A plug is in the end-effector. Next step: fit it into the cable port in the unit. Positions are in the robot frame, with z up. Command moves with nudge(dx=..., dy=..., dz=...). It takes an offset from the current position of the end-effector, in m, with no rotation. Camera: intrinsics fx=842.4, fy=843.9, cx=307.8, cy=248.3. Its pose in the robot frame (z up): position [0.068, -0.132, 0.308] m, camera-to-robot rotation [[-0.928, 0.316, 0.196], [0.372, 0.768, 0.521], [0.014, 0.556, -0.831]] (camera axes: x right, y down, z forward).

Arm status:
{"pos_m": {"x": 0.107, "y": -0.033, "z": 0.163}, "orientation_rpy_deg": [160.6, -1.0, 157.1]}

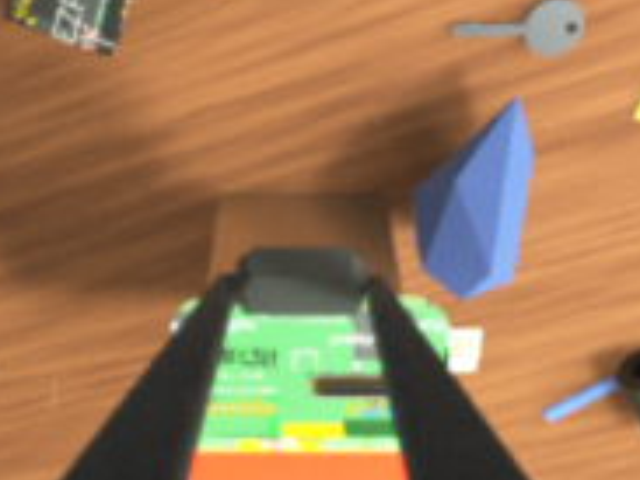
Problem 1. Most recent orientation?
[160.6, -1.0, 157.1]
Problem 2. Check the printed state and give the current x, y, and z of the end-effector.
{"x": 0.107, "y": -0.033, "z": 0.163}
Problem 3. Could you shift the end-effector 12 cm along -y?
nudge(dx=0.000, dy=-0.120, dz=0.000)
